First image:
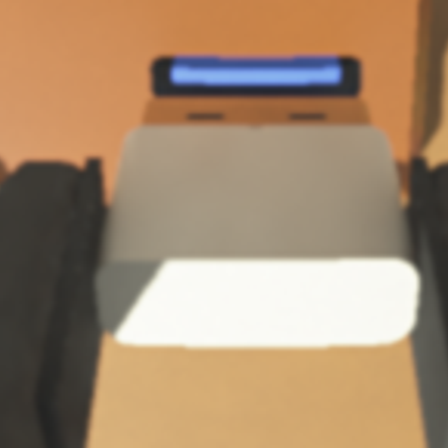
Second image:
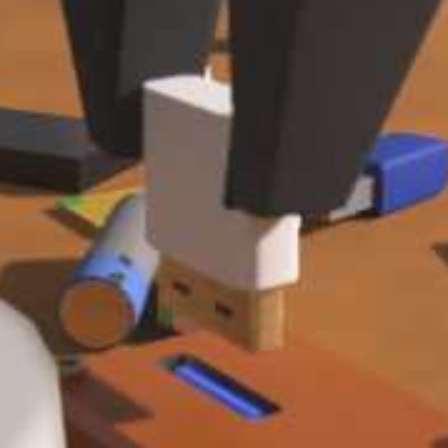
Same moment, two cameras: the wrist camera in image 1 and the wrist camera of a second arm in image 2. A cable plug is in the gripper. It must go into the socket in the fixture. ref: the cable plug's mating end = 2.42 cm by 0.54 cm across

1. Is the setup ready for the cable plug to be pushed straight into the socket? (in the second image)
Yes. It's lined up and straight, so push it straight in.
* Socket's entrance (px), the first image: [256, 79]
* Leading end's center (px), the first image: [256, 118]
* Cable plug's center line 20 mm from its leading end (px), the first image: [256, 223]
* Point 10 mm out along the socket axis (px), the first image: [256, 121]
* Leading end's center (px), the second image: [218, 324]
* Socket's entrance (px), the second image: [217, 384]
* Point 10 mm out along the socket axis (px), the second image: [217, 319]
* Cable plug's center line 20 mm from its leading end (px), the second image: [218, 186]
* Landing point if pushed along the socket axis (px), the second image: [217, 384]
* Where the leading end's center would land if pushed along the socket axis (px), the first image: [256, 79]
